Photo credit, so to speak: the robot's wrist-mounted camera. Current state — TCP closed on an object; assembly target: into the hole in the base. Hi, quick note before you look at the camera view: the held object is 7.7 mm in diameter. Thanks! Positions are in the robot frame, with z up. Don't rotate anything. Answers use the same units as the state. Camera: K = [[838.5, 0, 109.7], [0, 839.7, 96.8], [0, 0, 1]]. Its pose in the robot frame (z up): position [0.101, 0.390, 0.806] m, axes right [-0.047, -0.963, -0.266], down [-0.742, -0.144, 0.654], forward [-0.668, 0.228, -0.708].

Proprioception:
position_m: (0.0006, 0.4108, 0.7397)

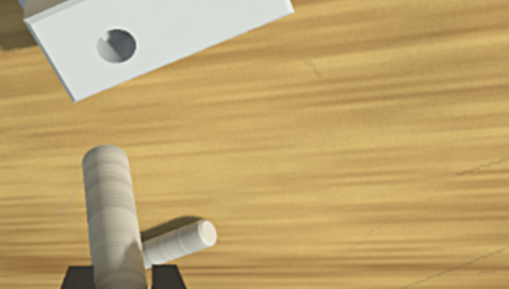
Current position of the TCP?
(0.0006, 0.4108, 0.7397)
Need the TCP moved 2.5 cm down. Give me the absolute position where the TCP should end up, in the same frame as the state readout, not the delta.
(0.0006, 0.4108, 0.7147)
